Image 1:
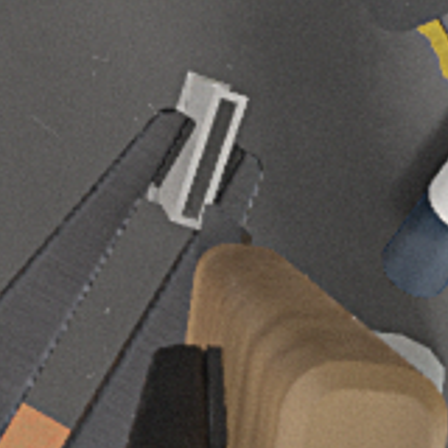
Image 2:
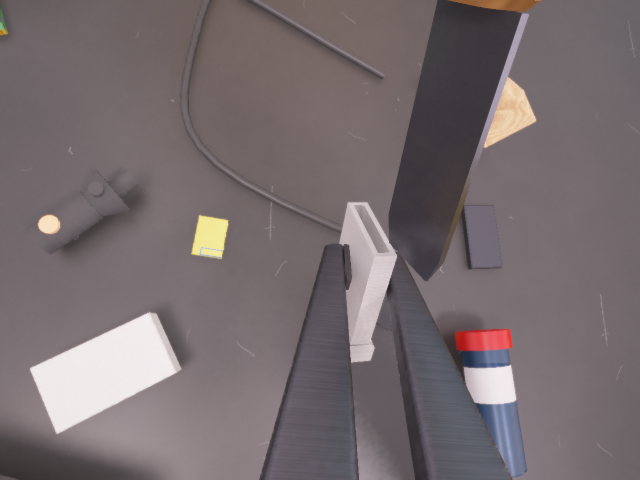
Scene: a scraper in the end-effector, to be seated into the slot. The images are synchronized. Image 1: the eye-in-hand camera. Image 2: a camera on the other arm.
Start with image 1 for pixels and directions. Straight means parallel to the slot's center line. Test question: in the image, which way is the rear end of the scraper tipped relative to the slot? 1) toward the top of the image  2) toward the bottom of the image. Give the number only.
1
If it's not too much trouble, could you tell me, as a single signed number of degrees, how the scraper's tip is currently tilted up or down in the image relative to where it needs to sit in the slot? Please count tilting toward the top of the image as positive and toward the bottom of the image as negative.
-3°
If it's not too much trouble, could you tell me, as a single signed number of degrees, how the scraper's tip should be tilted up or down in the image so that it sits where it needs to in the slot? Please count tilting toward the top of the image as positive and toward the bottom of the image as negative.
+3°
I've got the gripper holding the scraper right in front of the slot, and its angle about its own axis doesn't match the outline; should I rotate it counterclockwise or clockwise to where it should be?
Rotate it 11° clockwise.
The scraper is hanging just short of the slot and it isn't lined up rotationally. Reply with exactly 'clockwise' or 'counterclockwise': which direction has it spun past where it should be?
counterclockwise
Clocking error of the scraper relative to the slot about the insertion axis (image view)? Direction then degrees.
CCW 11 deg
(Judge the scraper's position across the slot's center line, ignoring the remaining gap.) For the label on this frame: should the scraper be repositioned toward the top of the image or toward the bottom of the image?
Top
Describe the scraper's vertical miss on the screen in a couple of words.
Too far down
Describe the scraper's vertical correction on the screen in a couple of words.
Move it up
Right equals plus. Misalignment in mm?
-2.3 mm
